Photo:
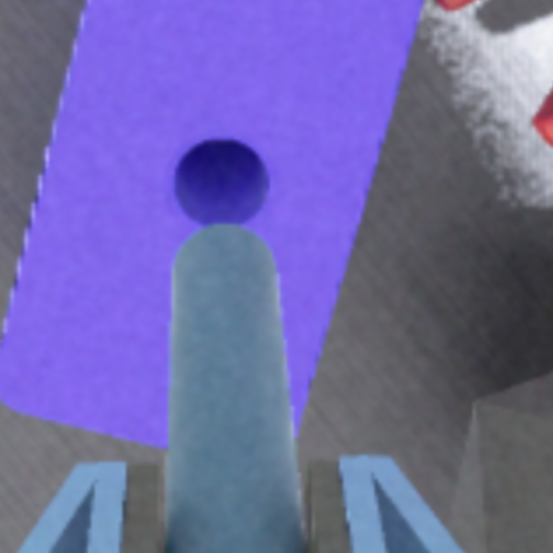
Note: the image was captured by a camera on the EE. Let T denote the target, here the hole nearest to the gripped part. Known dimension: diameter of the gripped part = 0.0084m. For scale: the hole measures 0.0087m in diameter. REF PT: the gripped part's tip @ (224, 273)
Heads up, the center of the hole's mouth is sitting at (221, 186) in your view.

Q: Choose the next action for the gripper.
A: It's lined up and straight, so slide it straight in.

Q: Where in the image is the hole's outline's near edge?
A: (219, 140)

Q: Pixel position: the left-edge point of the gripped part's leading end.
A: (172, 275)

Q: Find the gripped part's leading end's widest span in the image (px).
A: 105

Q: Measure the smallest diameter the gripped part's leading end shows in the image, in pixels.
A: 99

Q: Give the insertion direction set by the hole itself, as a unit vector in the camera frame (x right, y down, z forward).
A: [0.05, -0.26, 0.96]

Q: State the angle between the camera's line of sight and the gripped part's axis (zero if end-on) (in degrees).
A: 19

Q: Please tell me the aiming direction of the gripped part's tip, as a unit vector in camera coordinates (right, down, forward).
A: [0.04, -0.26, 0.97]

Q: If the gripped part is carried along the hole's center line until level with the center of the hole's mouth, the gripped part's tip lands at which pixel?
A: (221, 186)
